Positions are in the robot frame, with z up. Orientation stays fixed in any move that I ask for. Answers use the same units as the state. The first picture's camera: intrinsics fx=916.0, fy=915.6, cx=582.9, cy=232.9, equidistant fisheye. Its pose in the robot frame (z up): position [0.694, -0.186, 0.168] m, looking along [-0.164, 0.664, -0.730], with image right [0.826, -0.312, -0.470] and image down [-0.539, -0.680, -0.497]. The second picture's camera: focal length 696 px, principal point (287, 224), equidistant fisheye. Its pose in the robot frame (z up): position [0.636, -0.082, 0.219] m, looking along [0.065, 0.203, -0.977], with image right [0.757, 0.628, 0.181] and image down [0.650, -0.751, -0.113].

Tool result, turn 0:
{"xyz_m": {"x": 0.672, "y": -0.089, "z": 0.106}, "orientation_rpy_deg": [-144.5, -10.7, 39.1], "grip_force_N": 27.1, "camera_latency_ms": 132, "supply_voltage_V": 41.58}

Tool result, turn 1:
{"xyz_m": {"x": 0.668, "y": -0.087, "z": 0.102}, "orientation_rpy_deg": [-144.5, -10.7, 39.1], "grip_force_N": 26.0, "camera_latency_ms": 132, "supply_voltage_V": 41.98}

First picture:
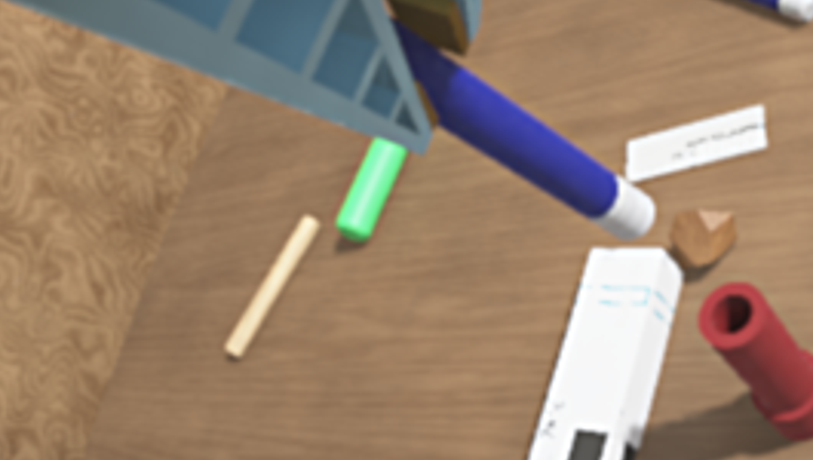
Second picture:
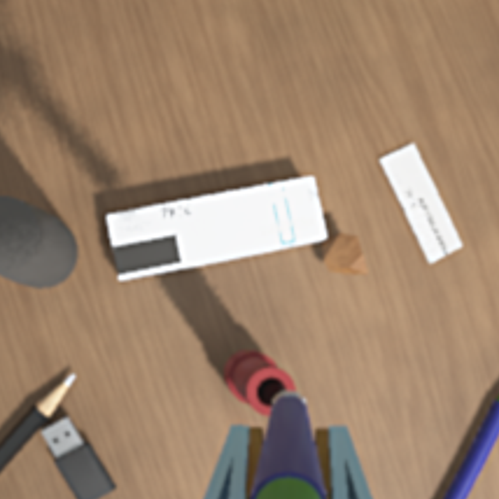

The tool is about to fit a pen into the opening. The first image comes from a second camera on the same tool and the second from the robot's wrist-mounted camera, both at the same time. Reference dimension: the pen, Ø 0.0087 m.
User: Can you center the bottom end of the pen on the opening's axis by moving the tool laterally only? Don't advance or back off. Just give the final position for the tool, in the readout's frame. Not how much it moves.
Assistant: {"x": 0.671, "y": -0.087, "z": 0.102}
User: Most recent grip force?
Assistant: 26.0 N
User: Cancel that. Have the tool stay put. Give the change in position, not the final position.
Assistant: {"x": 0.000, "y": 0.000, "z": 0.000}
